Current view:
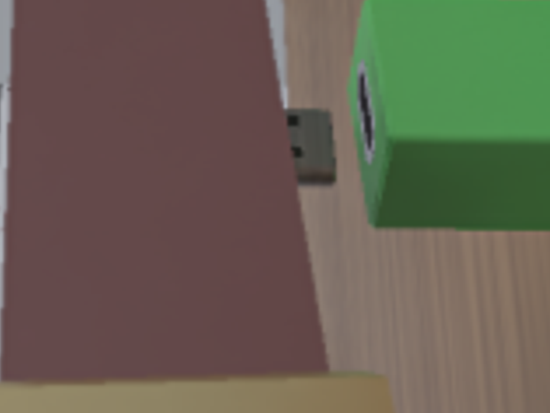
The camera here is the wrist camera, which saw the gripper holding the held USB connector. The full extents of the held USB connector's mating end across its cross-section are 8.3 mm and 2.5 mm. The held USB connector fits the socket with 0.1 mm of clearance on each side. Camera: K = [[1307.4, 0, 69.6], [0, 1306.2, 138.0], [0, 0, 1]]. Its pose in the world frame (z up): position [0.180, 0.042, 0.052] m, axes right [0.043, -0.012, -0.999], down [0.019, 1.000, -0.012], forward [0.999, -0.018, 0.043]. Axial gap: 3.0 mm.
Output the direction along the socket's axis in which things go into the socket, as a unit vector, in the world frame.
[0.00, 0.00, -1.00]
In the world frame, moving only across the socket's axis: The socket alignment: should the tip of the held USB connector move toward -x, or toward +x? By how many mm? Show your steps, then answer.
Move toward the bottom of the picture ≈ -3.3 mm, along [0.03, 1.00, 0.00]
Move further from the camera ≈ 0.9 mm, along [1.00, -0.03, 0.00]
x: -3.3 × 0.03 + 0.9 × 1.0 = 0.8 mm
Answer: +x, 0.8 mm
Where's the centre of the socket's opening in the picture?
[365, 110]
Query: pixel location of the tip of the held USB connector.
[331, 148]
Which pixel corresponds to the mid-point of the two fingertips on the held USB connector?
[136, 97]
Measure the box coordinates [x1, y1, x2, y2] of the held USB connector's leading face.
[327, 109, 337, 187]
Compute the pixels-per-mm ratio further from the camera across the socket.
2.1
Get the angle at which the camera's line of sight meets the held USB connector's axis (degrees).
81 degrees
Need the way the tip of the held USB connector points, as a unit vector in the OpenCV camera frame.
[1.00, 0.05, -0.04]
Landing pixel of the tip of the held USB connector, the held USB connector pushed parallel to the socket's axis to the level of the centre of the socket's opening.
[367, 148]
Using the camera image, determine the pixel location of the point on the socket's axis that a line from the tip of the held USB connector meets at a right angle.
[330, 110]
